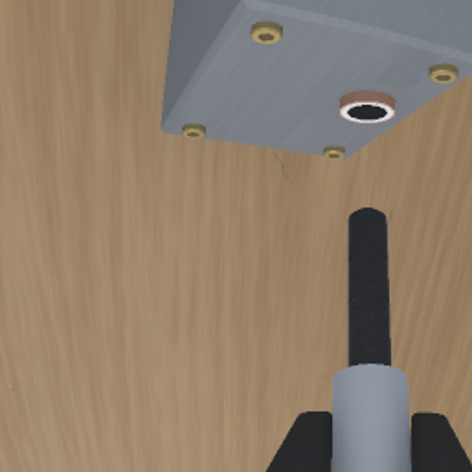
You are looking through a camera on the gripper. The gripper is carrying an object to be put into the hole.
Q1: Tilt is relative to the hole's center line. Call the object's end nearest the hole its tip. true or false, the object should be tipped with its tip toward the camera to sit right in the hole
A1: true
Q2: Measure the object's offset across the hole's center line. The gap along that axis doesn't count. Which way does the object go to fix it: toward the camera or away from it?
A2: Away from the camera, 2 mm.
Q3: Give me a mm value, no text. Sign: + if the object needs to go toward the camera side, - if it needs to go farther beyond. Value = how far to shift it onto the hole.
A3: -2
